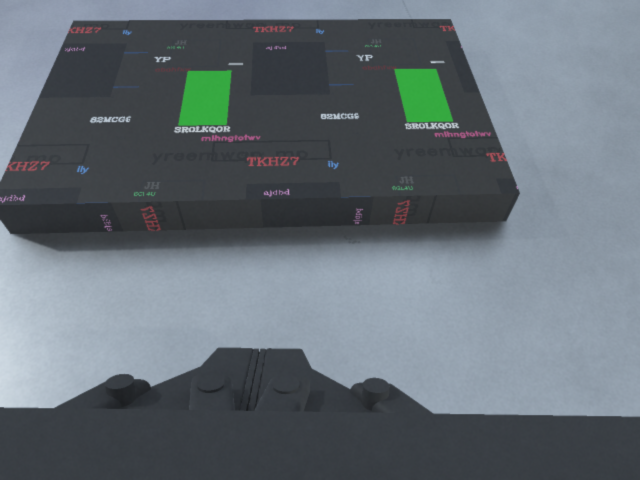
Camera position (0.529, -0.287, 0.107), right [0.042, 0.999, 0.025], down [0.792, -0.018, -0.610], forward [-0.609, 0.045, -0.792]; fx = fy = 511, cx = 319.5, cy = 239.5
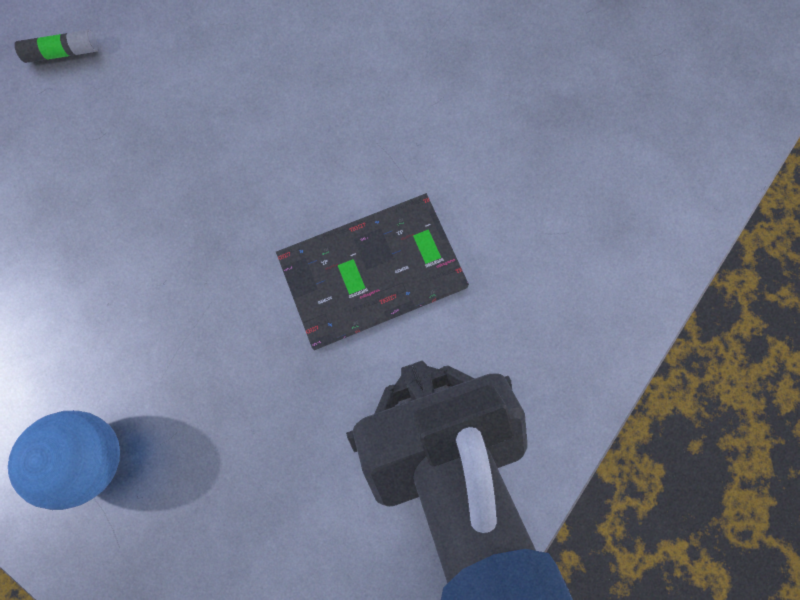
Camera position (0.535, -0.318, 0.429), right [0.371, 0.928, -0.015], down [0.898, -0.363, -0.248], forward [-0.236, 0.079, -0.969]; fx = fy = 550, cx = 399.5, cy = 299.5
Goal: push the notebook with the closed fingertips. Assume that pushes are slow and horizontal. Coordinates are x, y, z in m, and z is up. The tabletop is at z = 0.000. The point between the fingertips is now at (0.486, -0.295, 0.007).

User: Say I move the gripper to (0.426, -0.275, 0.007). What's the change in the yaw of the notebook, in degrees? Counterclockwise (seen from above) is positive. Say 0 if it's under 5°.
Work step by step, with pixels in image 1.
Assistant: The push goes from (260, 373) to (336, 166).
In image 1, it goes mostly up.
The center of mass is at (265, 109).
The push's line passes right of the center of mass.
Pushing up, right of the center of mass, turns it counterclockwise.
Answer: 10

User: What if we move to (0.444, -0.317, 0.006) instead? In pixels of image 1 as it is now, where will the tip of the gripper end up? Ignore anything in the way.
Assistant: (178, 217)
